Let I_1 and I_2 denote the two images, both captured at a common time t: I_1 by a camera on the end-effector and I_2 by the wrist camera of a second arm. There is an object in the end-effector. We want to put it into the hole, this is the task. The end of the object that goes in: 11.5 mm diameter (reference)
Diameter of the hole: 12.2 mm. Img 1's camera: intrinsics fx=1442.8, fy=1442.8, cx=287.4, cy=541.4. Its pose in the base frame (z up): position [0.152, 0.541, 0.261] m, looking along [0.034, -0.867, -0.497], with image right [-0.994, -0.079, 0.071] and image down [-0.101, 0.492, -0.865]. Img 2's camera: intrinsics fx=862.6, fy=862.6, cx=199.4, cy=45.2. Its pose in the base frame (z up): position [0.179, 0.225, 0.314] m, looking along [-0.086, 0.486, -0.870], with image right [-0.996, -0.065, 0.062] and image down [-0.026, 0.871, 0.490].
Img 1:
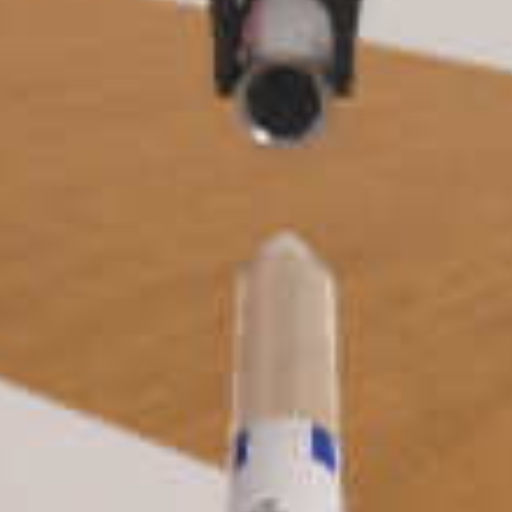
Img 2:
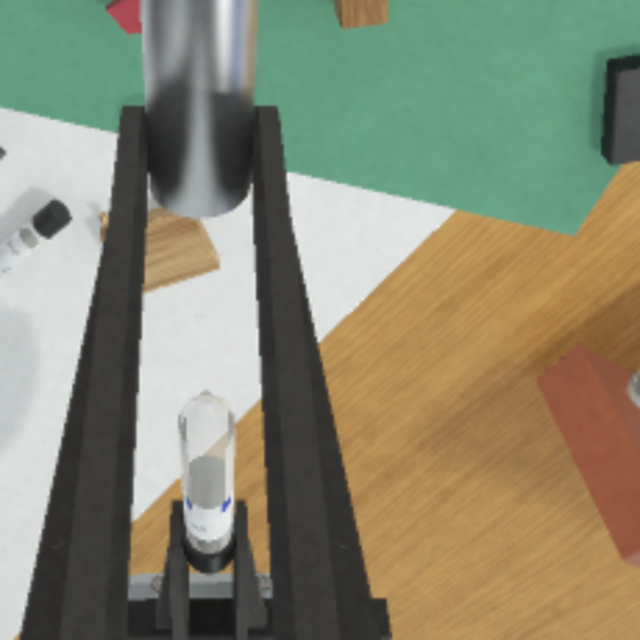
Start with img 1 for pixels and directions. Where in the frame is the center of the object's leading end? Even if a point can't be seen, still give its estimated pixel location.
(285, 243)
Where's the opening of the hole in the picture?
(283, 104)
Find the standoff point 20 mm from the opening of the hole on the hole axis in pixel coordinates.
(281, 148)
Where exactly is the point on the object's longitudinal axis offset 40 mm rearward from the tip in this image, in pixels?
(284, 448)
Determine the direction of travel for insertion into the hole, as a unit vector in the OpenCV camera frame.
[0.02, -0.57, 0.82]
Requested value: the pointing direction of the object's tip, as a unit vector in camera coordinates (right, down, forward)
[0.00, -0.69, 0.72]
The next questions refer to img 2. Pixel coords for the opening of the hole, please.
(199, 182)
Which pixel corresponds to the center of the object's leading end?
(206, 398)
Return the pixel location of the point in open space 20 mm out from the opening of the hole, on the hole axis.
(199, 269)
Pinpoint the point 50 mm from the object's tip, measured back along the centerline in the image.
(208, 494)
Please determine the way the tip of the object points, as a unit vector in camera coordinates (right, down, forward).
[-0.01, -0.73, -0.69]
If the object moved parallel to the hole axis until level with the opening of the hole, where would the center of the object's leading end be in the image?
(207, 185)
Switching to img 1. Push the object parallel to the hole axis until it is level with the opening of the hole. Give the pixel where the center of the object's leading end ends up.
(291, 100)
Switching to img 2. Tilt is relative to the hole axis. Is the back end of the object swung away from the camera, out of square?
Yes
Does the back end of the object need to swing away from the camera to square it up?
No
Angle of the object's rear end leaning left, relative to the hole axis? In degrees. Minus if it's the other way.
-1
